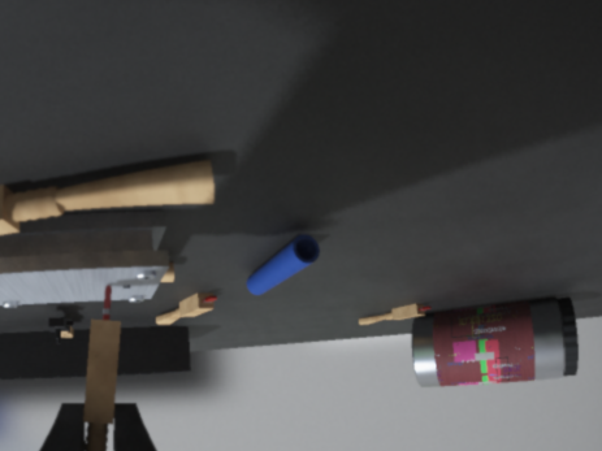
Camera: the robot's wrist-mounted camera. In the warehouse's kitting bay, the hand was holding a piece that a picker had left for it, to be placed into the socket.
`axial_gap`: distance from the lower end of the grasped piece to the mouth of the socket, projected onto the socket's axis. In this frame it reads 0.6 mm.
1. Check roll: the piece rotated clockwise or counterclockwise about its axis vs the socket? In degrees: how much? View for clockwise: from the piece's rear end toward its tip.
Unclear from this view: somewhere between 15.0° clockwise and 24.0° counterclockwise. I'd look again from closer, or from another side.
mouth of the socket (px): [126, 286]
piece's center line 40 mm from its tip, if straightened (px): [114, 426]
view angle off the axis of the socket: 78.2°
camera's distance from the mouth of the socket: 13.2 cm
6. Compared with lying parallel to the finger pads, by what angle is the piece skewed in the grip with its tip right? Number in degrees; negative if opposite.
4.9
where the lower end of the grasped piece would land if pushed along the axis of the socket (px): [108, 284]
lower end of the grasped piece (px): [108, 286]
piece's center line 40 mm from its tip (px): [97, 426]
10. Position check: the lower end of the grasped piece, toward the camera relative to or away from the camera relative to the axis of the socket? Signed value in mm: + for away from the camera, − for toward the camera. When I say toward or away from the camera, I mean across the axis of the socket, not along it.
-4.0
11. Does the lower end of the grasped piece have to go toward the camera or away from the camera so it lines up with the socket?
away
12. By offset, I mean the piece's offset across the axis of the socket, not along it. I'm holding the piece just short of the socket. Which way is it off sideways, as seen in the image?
Left.
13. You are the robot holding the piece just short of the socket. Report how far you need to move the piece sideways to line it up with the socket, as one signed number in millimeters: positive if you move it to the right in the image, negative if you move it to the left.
+5.3 mm
